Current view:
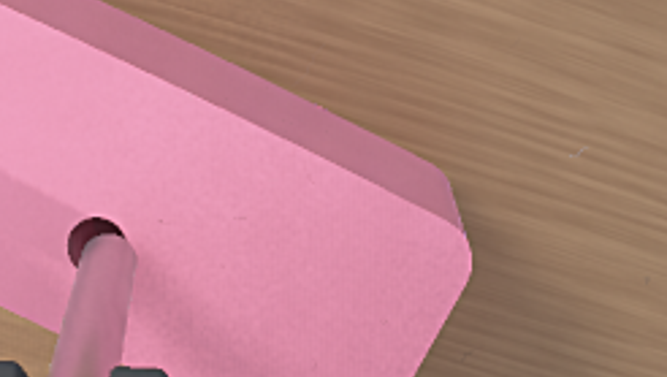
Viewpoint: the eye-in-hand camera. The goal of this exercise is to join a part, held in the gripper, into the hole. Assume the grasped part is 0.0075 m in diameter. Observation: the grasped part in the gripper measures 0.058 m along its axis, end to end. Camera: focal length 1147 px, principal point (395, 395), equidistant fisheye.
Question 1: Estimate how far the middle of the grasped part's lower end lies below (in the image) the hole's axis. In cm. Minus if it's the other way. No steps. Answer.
0.14
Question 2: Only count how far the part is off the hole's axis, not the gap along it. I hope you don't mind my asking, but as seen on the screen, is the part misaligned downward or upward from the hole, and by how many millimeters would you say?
Downward, 1.4 mm
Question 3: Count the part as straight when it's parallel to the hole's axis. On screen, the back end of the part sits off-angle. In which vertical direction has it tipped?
Down
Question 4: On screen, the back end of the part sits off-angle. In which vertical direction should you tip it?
Up
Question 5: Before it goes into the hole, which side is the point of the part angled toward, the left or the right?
It's angled toward the left.
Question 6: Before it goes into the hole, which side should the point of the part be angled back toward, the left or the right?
It should be angled back toward the right.
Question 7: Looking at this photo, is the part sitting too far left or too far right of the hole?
It's sitting too far right.
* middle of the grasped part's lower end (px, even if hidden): (109, 258)
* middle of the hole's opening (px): (97, 247)
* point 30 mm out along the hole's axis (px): (36, 322)
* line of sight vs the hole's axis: 20.2°
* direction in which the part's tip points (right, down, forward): [-0.14, -0.48, 0.87]
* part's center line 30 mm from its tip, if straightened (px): (50, 335)
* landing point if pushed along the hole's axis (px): (110, 257)
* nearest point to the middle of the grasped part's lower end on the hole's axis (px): (96, 248)
